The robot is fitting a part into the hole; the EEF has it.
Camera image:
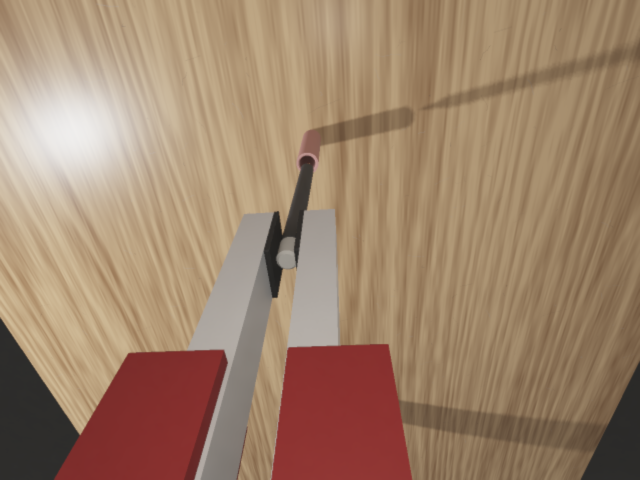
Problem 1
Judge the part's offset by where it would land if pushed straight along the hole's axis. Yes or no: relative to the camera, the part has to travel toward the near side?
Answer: No
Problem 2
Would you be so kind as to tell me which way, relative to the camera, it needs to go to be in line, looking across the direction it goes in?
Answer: Away from the camera
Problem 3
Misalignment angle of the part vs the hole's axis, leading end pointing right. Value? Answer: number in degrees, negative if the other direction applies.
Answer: 1
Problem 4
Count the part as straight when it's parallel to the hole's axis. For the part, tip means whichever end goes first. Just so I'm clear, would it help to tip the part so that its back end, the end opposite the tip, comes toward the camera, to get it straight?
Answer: No
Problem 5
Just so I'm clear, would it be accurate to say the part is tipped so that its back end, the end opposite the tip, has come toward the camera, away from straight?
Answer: Yes
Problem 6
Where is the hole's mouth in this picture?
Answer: [307, 163]
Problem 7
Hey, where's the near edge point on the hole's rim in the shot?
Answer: [308, 155]
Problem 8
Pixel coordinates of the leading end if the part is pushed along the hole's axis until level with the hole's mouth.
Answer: [309, 158]
